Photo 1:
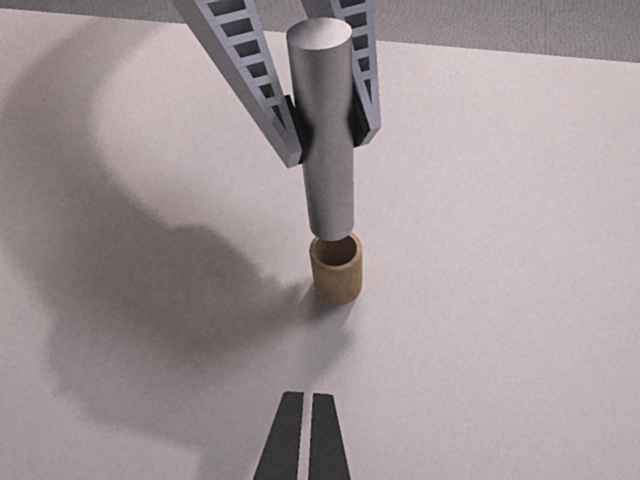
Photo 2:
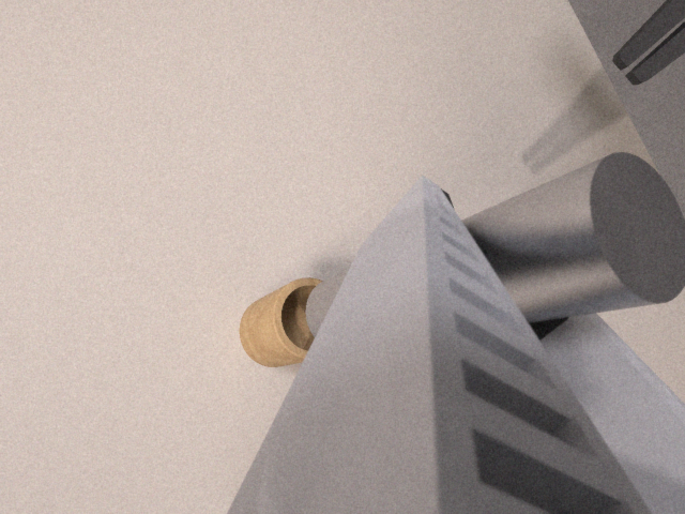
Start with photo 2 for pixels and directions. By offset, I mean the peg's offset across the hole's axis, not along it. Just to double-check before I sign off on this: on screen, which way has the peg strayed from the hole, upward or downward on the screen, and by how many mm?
Downward, 1 mm

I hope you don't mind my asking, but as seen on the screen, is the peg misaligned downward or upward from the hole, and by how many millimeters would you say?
Downward, 1 mm

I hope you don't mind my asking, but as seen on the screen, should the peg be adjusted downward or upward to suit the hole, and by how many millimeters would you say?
Upward, 1 mm

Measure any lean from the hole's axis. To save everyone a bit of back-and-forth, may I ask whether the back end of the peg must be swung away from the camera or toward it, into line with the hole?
Away

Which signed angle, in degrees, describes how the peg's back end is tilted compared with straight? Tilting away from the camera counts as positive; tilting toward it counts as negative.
-2°

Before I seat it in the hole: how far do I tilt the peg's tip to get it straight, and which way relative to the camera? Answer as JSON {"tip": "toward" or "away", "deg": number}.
{"tip": "toward", "deg": 2}
